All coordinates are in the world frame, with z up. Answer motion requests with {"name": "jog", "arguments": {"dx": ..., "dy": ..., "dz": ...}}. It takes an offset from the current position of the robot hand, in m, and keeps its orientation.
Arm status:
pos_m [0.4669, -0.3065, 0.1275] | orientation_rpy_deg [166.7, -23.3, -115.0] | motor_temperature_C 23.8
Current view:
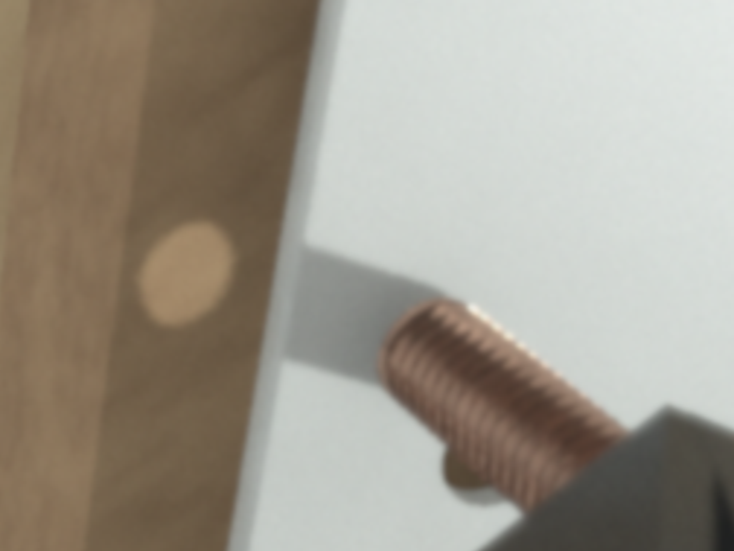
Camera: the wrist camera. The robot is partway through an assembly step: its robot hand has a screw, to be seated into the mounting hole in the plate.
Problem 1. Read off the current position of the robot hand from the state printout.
[0.4669, -0.3065, 0.1275]
